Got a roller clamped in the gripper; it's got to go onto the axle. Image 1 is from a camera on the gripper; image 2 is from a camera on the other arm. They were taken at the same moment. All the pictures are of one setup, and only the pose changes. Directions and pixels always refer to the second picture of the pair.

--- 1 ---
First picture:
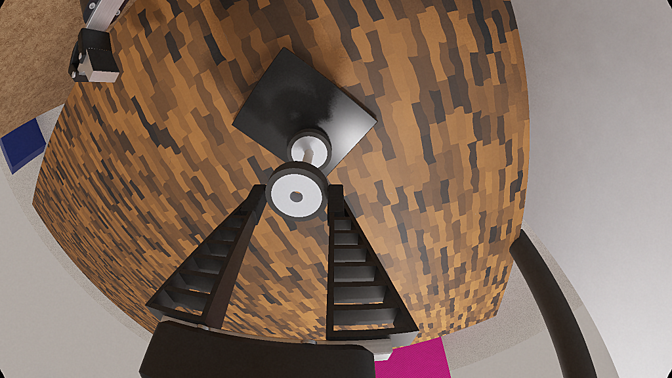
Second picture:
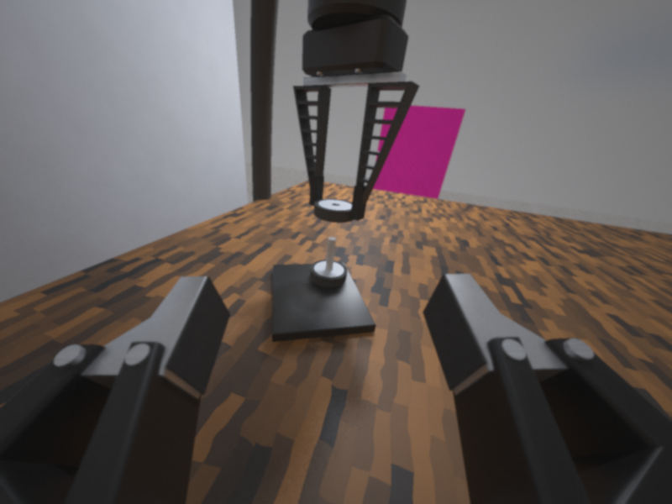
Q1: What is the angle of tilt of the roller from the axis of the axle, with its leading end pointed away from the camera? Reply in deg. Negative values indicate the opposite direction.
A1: 0.0
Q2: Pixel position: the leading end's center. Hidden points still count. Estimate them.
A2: (334, 215)

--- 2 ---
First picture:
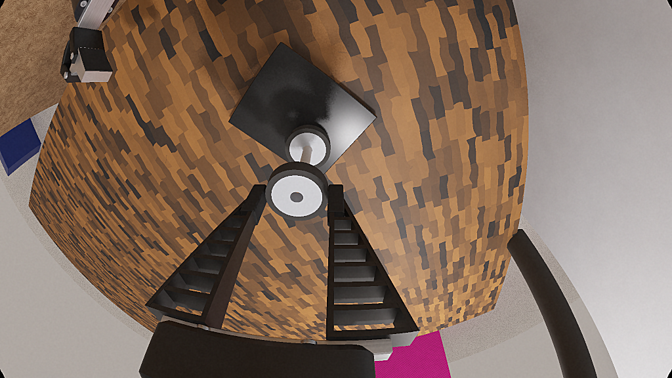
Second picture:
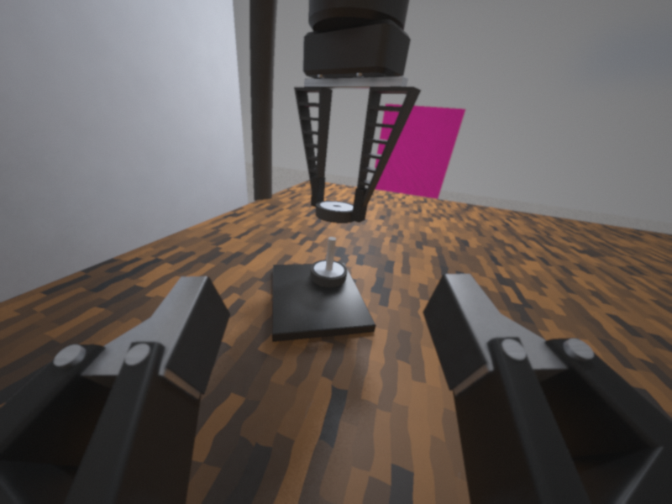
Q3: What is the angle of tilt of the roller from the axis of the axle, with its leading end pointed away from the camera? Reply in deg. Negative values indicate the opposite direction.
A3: -2.3
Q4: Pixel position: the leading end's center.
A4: (336, 217)

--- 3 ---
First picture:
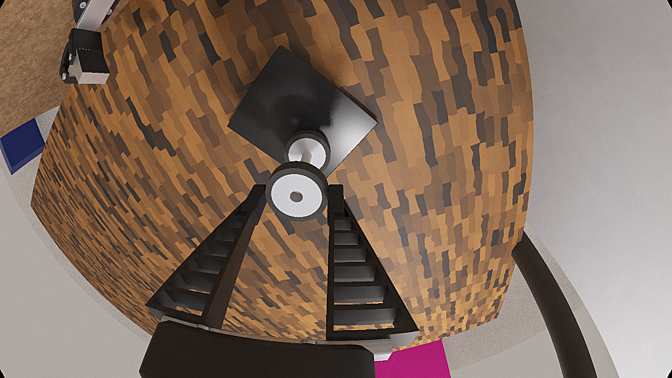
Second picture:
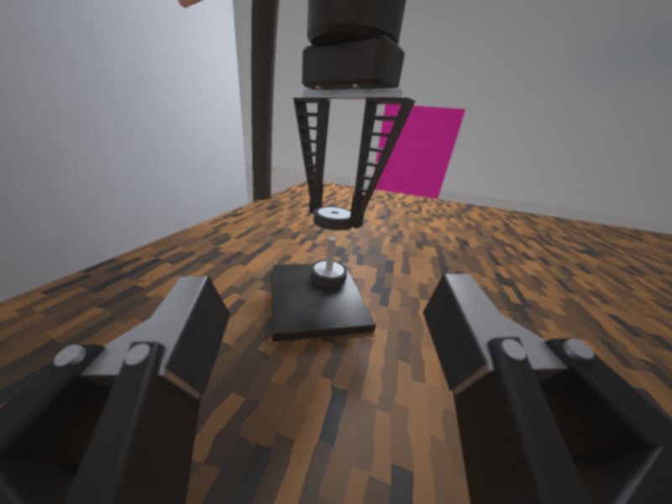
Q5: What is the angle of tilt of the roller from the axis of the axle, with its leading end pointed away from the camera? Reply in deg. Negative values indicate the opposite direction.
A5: 0.0
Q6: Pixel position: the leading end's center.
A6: (333, 223)

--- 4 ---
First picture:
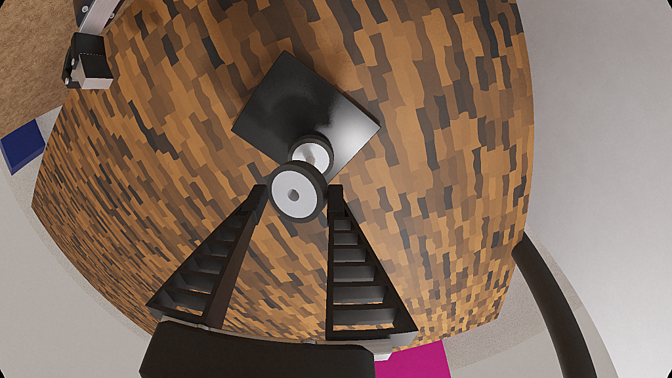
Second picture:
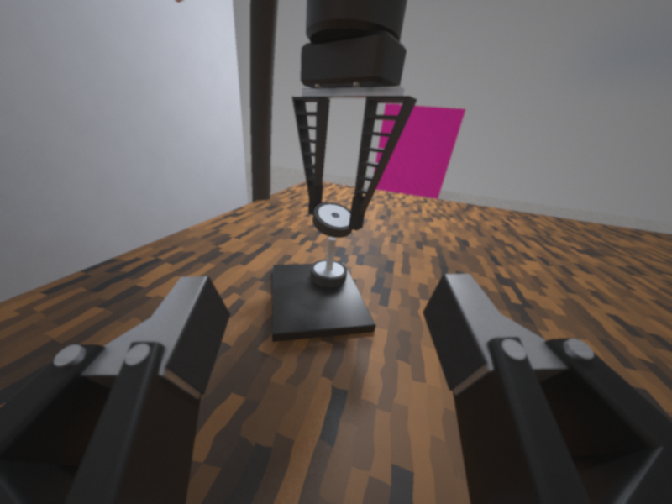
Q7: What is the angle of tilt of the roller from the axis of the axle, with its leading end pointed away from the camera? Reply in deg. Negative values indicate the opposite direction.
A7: 17.7
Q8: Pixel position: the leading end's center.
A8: (332, 224)
